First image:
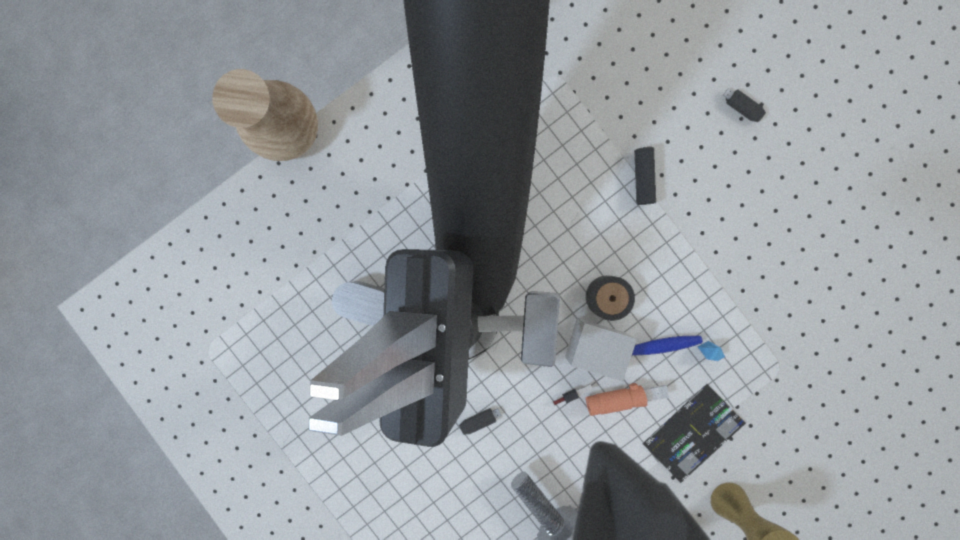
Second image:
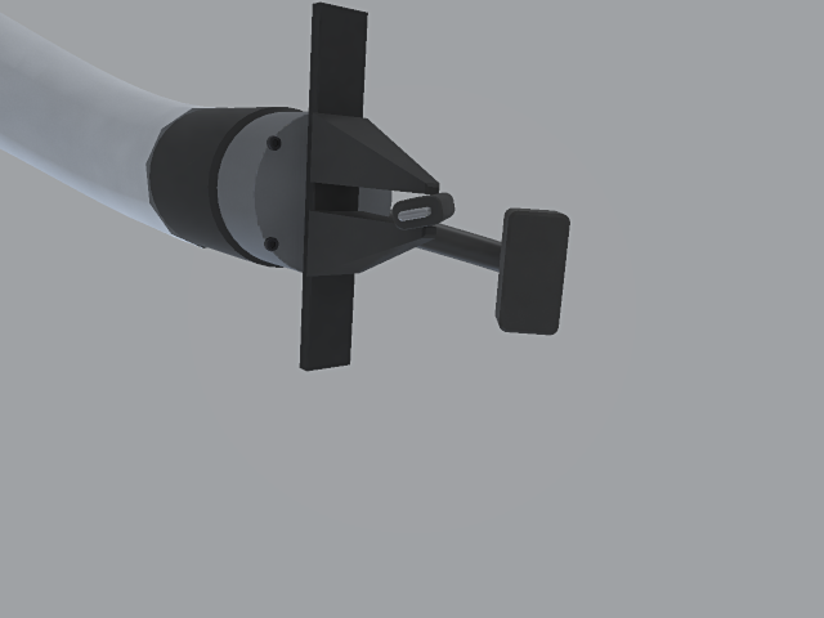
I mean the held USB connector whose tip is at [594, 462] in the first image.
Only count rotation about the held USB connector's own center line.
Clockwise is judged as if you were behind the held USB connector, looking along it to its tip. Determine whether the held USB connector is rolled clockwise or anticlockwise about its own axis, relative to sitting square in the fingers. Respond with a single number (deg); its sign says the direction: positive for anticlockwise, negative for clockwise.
-14
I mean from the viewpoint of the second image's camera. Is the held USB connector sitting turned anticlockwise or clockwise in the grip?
Anticlockwise
